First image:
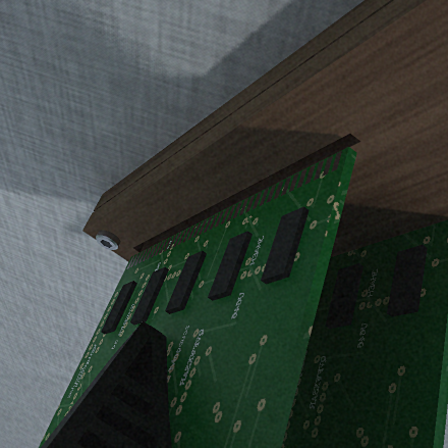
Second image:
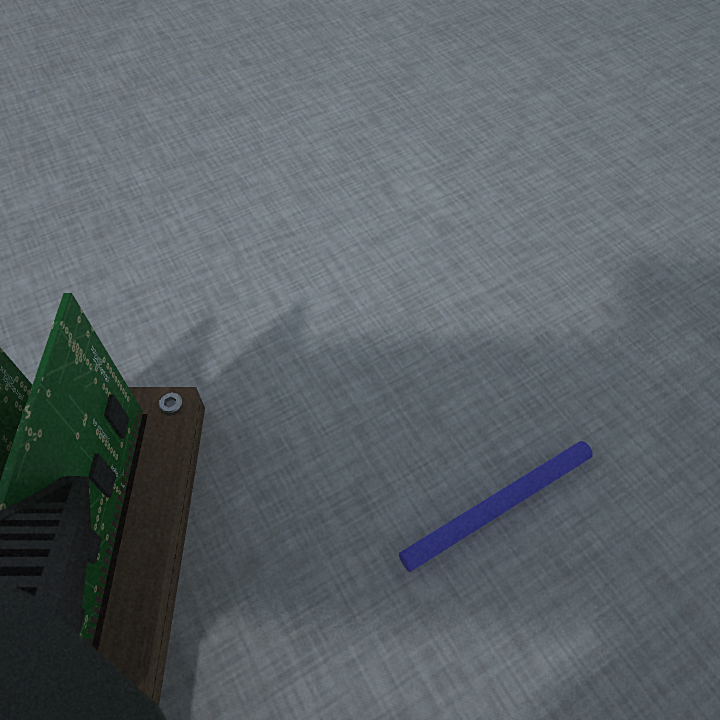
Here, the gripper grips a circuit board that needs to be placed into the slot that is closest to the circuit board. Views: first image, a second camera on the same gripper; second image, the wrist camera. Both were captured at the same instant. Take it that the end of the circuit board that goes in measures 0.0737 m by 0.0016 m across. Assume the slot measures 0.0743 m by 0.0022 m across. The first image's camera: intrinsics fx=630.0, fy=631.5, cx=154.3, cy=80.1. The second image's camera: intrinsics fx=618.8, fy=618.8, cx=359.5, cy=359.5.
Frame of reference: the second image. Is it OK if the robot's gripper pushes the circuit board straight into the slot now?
Yes. It's lined up and straight, so push it straight in.

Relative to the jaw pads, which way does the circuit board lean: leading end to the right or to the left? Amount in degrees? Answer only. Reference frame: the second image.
left, 0.4°

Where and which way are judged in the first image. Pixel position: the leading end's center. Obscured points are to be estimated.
(218, 215)

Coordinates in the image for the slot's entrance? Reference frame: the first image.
(220, 207)

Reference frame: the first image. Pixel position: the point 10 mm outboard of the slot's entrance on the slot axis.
(203, 250)

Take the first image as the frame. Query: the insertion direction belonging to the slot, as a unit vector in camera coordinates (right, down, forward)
[0.39, -0.68, 0.62]

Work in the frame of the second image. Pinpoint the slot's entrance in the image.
(111, 561)

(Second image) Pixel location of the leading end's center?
(107, 560)

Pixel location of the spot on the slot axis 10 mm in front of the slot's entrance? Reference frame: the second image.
(95, 548)

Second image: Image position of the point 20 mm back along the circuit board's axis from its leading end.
(72, 531)

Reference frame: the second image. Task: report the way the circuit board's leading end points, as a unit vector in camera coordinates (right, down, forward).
[-0.01, 0.55, 0.84]

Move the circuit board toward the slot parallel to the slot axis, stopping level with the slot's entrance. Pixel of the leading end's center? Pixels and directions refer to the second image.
(110, 562)

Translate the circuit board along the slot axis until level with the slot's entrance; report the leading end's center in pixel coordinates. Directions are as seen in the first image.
(221, 207)
